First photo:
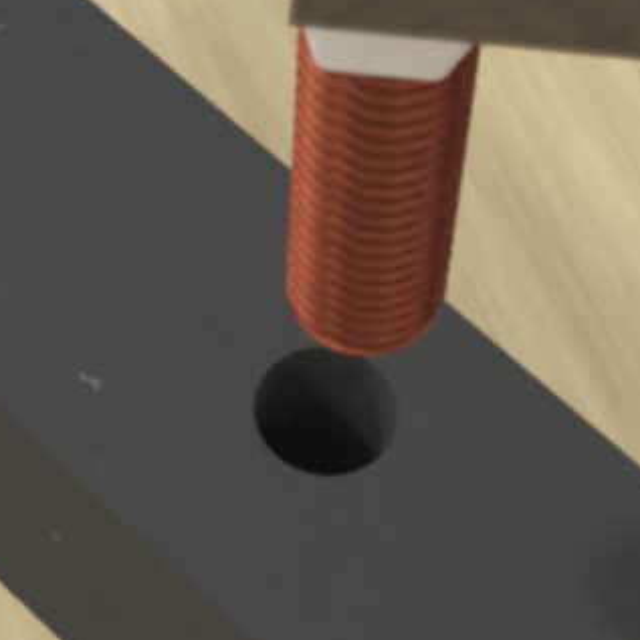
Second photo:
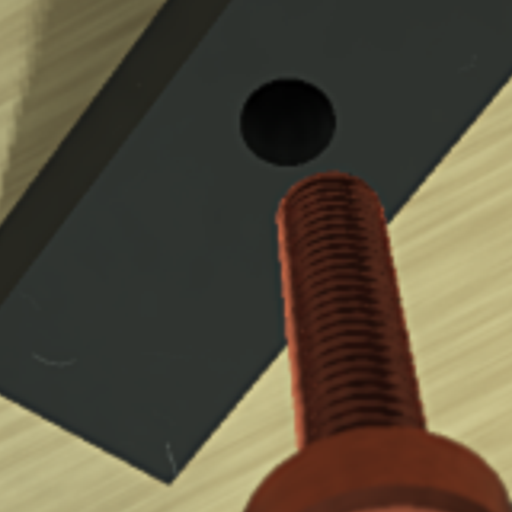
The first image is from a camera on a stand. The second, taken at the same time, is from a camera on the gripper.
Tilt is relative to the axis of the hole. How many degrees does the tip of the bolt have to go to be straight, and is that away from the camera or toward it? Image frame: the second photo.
4°, away from the camera
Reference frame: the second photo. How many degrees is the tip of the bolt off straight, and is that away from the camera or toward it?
4°, toward the camera
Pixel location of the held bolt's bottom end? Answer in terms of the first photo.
[365, 290]
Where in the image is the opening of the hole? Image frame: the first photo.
[325, 410]
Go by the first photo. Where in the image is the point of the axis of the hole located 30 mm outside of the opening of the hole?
[367, 235]
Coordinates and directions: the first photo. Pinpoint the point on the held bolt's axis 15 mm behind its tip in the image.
[375, 188]
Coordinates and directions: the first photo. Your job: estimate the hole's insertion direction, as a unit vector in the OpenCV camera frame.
[0.03, 0.43, 0.90]
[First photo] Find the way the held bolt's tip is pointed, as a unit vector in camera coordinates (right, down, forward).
[0.10, 0.43, 0.90]
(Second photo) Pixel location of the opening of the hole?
[288, 122]
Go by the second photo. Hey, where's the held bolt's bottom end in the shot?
[330, 215]
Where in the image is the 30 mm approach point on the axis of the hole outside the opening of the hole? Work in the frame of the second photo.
[299, 229]
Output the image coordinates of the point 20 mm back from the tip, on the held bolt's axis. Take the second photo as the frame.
[345, 316]
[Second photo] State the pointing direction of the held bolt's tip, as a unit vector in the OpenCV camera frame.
[-0.13, -0.51, 0.85]
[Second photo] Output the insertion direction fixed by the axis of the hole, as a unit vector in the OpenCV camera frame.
[-0.13, -0.45, 0.89]
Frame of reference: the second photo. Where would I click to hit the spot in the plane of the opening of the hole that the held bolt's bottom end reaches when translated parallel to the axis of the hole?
[315, 118]
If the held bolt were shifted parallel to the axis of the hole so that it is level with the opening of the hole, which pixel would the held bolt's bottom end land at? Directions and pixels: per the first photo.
[326, 448]
